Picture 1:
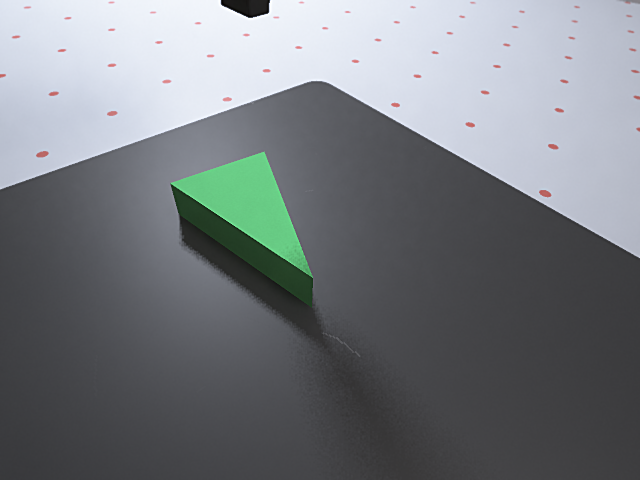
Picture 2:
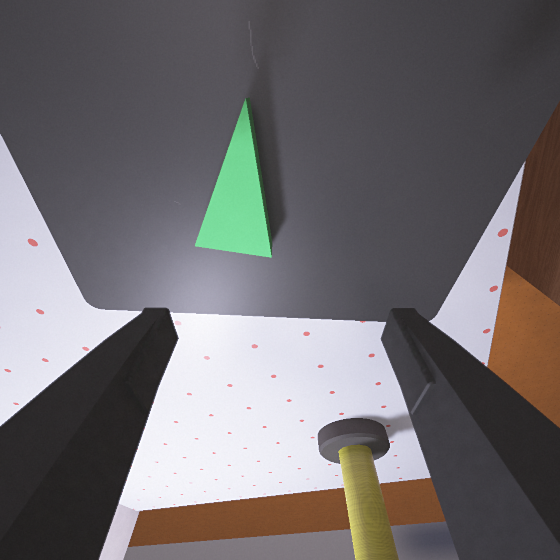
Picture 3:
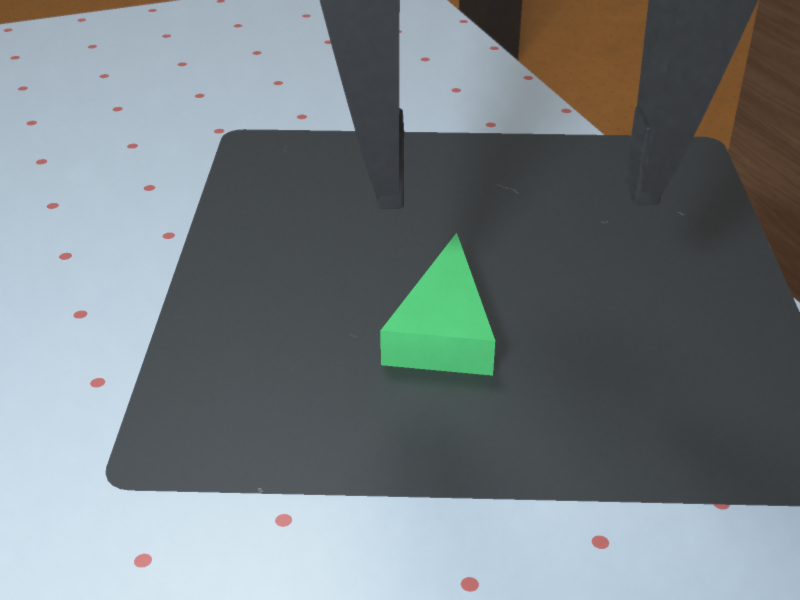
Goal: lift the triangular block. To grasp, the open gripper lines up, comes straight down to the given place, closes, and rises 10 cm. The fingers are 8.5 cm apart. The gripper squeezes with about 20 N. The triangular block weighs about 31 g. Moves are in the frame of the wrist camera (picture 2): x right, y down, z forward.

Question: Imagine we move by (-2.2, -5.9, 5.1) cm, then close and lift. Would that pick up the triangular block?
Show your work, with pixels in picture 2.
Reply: Open fingertips: (172, 210) and (314, 211)
Their height above the table: 0.7 cm
Way in: clear.
The fingers overlap it by 1.2 cm from their tips.
Width at the pads: 3.8 cm
Once gripped, the pads press on it about 15° from head-on.
Weight: about 31 g
Center of mass: (239, 205), 0.5 cm horizontally from the middle of where it's gripped
The pads can hold that.
Answer: Yes.

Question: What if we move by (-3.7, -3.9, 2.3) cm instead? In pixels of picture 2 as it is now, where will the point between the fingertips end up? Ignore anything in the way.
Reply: (205, 237)

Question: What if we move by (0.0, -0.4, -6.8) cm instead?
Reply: (279, 380)

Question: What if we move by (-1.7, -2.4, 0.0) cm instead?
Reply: (238, 265)

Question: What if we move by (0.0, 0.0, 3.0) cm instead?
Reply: (279, 314)

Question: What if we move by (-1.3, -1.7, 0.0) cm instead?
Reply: (247, 281)

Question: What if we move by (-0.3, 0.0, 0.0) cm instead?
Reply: (272, 324)

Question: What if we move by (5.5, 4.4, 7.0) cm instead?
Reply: (360, 372)
